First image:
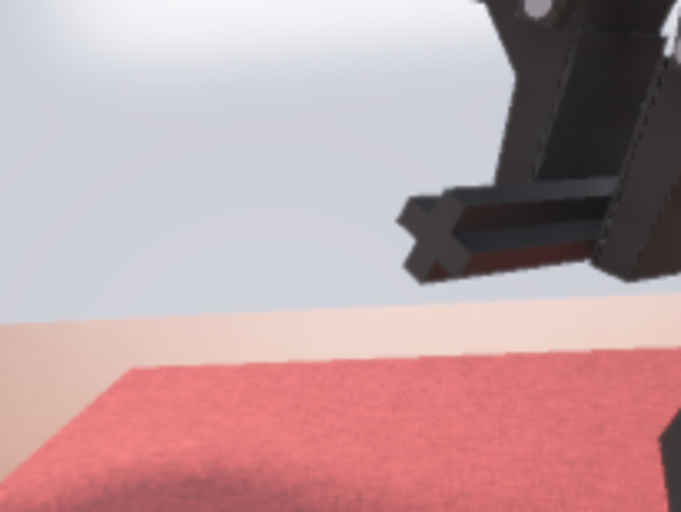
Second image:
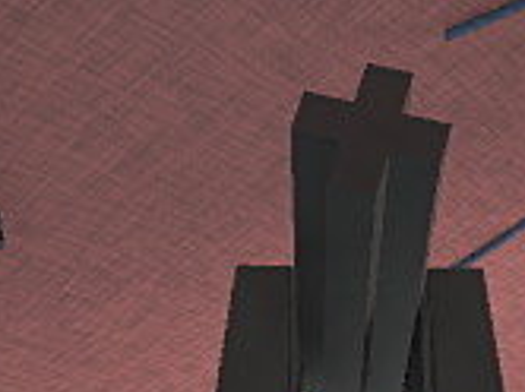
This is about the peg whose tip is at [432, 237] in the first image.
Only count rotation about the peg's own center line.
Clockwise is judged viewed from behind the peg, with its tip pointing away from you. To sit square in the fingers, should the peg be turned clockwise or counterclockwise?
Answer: Clockwise

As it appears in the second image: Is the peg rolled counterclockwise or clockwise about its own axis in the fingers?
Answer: Clockwise

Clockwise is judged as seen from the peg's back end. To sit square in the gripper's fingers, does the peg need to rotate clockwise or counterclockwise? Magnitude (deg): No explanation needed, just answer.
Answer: Clockwise, 15 degrees

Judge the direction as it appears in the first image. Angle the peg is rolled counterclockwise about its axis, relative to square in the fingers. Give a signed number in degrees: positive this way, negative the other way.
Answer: -15
